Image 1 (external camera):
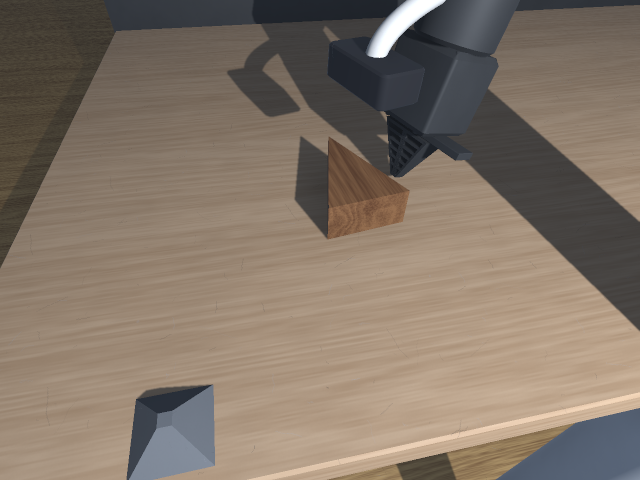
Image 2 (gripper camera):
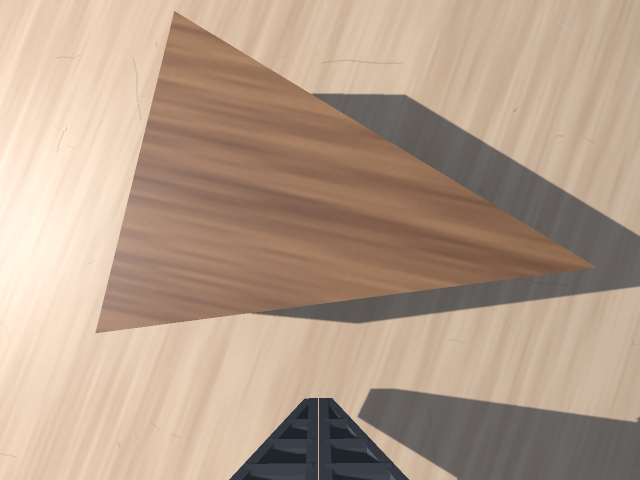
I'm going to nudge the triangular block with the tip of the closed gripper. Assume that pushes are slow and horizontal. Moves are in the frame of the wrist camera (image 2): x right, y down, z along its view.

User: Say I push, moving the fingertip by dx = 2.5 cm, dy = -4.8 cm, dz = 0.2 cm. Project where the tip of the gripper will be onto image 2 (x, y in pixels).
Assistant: (410, 230)

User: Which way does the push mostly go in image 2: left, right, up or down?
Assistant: up

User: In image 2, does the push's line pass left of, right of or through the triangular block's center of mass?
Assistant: Right of it

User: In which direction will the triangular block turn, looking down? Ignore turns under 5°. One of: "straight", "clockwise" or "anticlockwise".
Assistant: anticlockwise
